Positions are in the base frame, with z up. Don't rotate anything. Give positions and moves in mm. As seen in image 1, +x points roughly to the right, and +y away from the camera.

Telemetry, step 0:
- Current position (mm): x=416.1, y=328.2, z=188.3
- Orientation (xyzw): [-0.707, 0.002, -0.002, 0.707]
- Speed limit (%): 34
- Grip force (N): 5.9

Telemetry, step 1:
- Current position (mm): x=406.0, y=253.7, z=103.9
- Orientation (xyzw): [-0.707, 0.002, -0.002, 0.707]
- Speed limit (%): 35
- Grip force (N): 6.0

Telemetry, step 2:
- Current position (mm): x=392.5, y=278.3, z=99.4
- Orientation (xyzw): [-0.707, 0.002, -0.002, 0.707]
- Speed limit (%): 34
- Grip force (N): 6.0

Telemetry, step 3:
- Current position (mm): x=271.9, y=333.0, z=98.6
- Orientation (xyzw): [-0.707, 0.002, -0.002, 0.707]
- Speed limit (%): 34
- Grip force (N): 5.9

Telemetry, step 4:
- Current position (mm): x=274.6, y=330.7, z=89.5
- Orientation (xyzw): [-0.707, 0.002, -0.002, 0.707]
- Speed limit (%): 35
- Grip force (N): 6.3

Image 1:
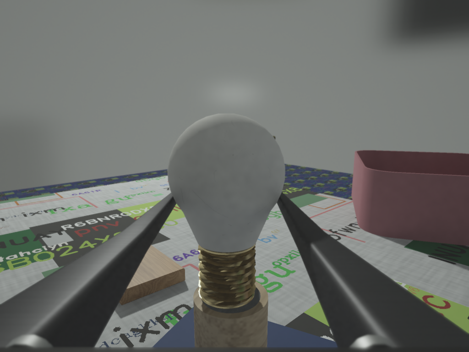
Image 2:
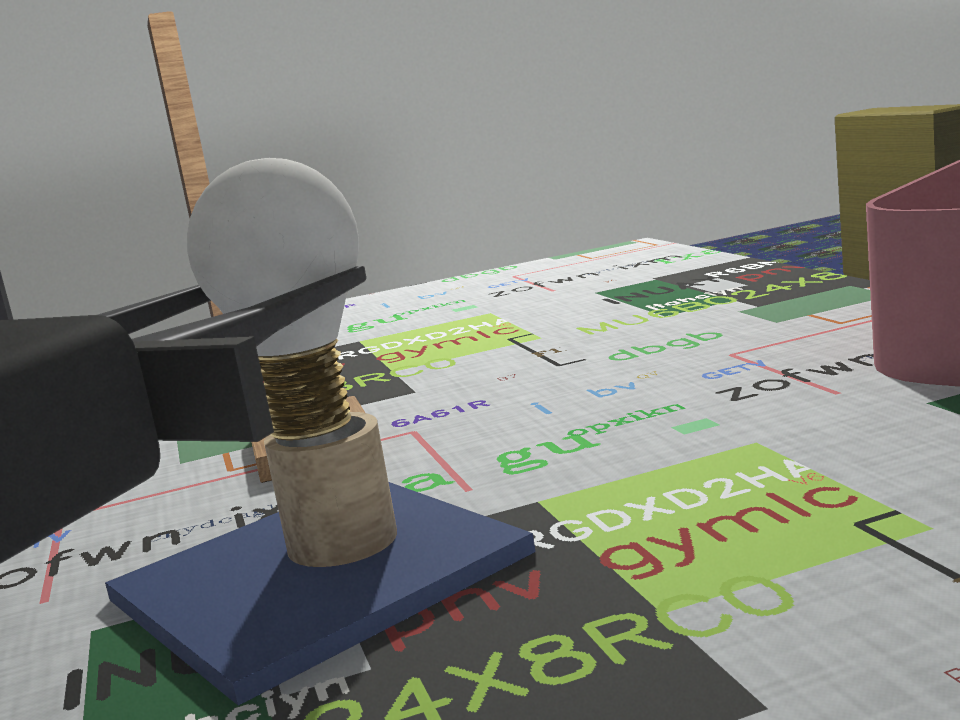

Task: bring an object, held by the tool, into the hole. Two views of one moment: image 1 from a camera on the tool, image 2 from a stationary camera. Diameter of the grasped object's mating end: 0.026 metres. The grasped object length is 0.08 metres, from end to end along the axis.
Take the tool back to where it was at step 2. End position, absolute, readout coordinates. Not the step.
x=392.5, y=278.3, z=99.4
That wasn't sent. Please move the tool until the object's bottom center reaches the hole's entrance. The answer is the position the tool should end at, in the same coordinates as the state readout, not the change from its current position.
x=276.2, y=333.2, z=87.2
